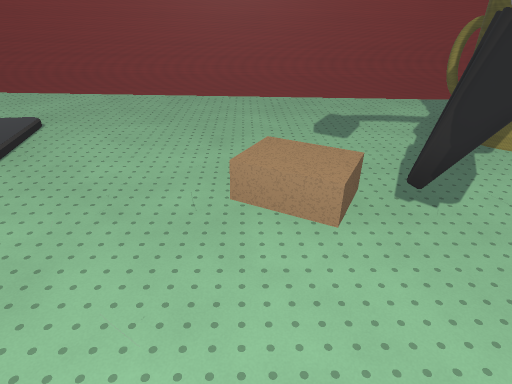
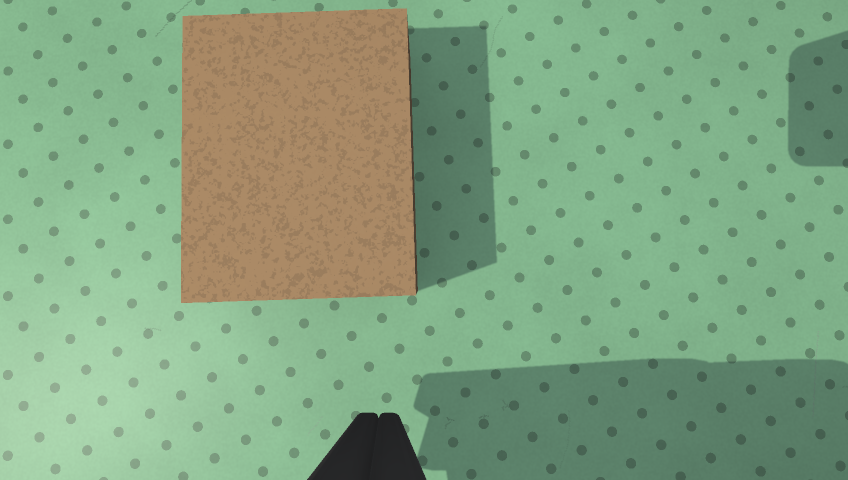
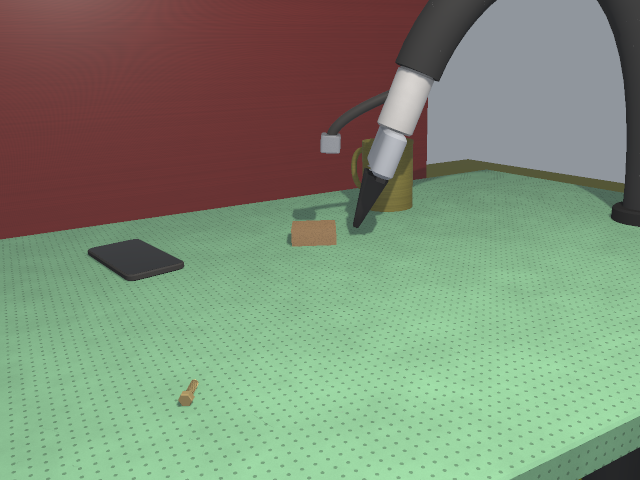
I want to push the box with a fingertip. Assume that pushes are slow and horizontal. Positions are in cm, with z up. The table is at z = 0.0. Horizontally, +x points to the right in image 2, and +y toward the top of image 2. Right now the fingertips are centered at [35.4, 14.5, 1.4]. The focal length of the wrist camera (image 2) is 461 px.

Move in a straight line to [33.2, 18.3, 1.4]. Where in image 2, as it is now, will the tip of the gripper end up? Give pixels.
[281, 252]

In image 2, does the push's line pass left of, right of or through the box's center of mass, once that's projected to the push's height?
Left of it

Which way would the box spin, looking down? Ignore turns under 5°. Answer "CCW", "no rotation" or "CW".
CW
